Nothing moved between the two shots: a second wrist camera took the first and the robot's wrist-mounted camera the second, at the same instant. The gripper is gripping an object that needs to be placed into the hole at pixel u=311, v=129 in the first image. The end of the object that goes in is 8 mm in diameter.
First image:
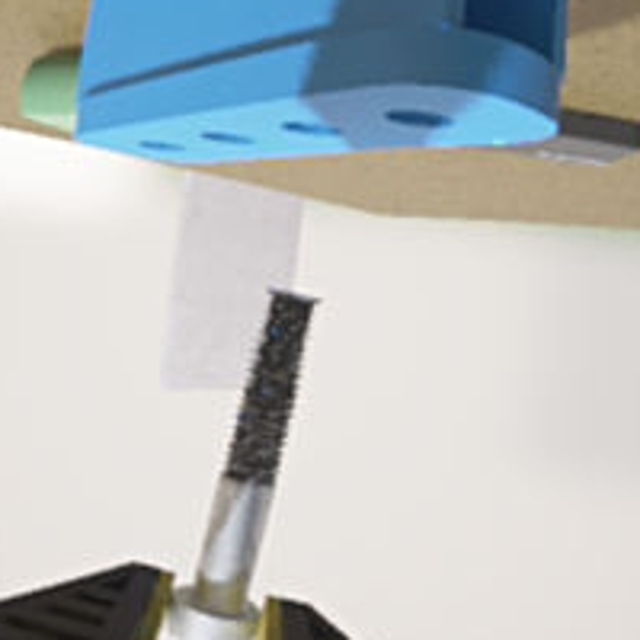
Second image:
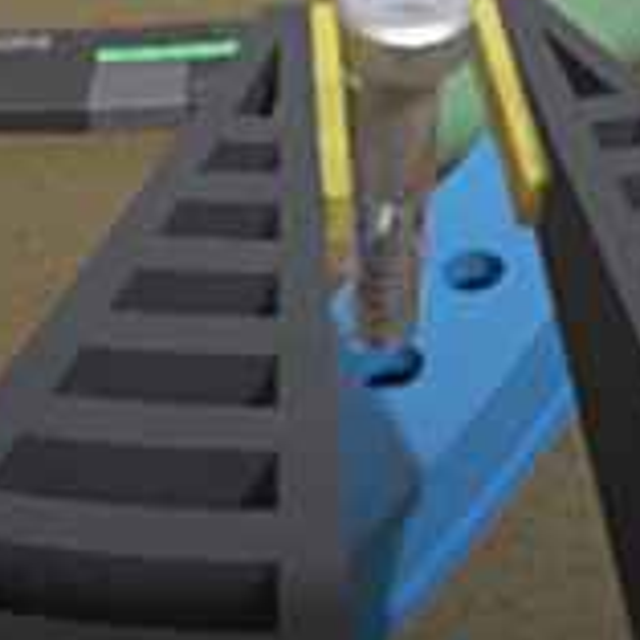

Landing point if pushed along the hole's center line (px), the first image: (316, 112)
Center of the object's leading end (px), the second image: (381, 326)
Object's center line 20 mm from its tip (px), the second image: (391, 213)
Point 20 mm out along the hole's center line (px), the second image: (377, 274)
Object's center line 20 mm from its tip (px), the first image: (257, 442)
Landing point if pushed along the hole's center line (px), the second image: (396, 432)

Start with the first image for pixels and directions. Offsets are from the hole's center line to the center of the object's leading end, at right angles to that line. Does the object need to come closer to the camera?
No.

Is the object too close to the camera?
Yes.

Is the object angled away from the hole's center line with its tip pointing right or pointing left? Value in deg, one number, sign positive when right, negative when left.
7.0

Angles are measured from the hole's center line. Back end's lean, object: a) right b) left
b
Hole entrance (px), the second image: (389, 364)
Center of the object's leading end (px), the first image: (294, 292)
